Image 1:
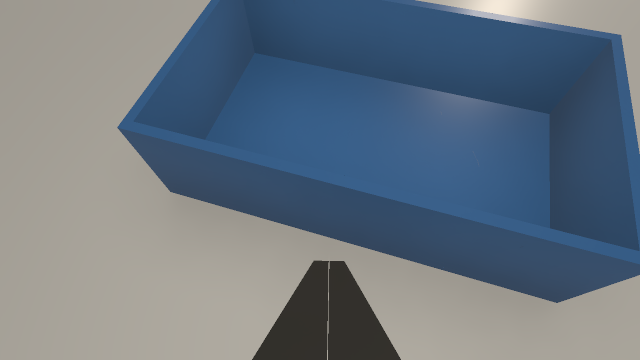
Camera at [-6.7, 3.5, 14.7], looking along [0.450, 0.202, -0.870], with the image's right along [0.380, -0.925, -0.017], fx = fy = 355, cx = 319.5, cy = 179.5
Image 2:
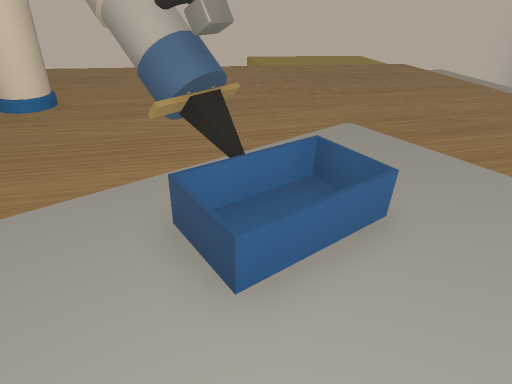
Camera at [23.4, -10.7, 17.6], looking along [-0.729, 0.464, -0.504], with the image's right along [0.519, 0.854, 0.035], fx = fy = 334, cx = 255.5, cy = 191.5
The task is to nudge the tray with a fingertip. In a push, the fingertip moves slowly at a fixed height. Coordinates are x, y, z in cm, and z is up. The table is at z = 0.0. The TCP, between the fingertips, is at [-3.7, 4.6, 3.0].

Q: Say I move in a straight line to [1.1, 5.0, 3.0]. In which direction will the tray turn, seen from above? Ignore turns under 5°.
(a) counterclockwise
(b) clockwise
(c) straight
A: c
